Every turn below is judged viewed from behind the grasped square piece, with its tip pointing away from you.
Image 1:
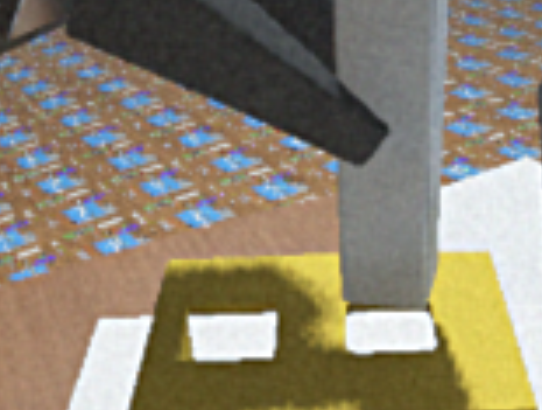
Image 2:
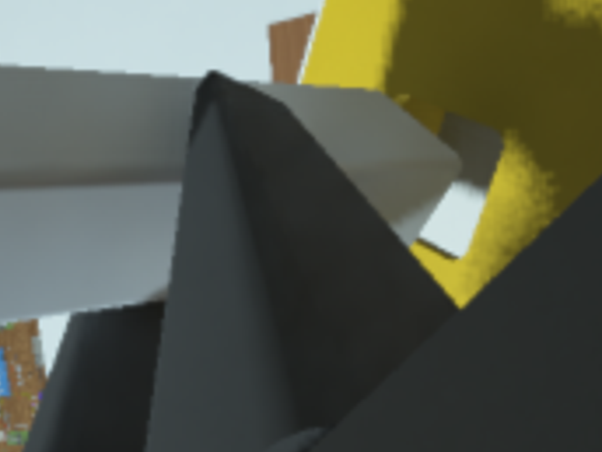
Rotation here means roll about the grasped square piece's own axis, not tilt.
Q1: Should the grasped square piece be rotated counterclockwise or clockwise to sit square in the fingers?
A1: clockwise
